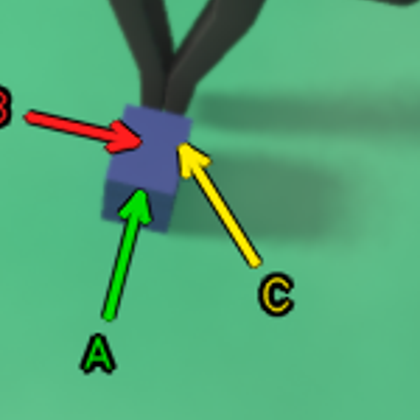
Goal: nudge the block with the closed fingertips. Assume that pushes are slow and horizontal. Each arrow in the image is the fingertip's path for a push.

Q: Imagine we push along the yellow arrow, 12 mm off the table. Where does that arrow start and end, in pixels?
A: From (255, 262) to (184, 148)

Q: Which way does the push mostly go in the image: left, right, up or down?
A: up

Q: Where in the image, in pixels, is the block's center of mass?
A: (146, 169)

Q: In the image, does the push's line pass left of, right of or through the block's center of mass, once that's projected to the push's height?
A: Right of it

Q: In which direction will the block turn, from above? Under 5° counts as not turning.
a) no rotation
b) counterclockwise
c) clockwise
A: b
